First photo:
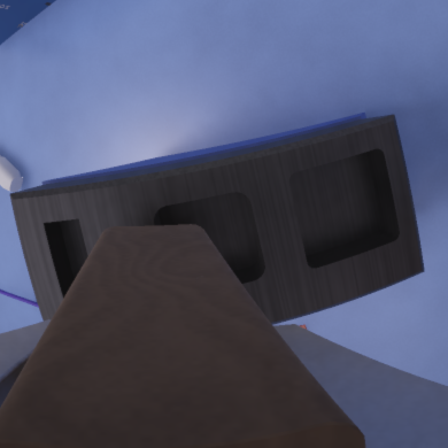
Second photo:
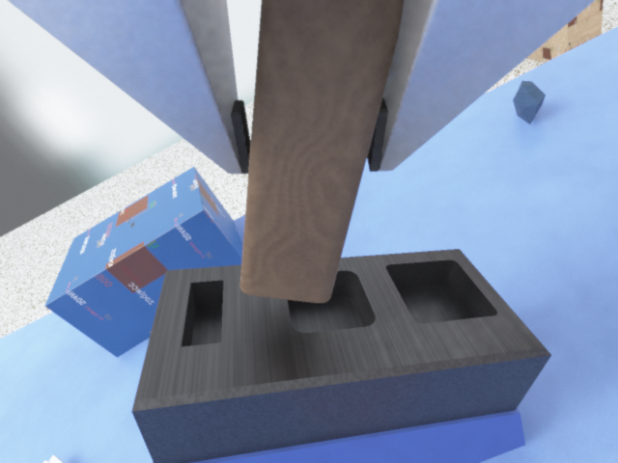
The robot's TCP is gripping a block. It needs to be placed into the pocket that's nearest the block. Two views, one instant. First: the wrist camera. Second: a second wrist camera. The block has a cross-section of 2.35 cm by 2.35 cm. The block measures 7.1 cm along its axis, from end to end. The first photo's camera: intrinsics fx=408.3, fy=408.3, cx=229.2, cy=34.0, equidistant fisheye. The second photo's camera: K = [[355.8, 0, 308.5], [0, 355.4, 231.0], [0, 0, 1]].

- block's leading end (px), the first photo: [156, 275]
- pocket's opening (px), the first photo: [210, 245]
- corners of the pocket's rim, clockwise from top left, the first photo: [150, 208], [247, 188], [268, 277], [173, 297]
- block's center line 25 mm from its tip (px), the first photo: [158, 319]
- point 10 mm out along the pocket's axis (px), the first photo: [211, 256]
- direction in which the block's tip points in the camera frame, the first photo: [-0.19, 0.27, 0.94]
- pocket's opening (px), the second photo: [327, 298]
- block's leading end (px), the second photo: [287, 270]
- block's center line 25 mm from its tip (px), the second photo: [300, 189]
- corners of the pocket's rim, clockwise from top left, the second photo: [283, 275], [355, 269], [379, 325], [293, 334]
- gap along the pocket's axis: 0.0135 m
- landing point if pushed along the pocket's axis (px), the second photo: [287, 305]
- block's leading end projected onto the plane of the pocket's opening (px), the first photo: [161, 258]
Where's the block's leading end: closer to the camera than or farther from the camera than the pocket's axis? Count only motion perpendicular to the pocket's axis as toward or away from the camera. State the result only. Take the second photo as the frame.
closer
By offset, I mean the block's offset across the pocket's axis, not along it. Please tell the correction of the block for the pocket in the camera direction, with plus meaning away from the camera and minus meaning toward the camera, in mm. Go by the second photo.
+3.8 mm
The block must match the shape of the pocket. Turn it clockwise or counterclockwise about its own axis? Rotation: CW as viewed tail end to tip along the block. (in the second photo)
counterclockwise
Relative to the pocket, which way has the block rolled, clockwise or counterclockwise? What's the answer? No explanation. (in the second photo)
clockwise
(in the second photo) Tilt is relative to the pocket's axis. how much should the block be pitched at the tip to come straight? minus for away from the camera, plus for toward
-2°
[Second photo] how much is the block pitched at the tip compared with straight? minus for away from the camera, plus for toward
+2°
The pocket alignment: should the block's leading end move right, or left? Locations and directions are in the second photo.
right
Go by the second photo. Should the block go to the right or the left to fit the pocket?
It should go to the right.
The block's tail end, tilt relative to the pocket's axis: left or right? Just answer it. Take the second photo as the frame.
right
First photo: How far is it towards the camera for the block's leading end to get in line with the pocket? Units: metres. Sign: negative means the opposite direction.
0.0053
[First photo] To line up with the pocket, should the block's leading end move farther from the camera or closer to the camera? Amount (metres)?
0.0053 m closer
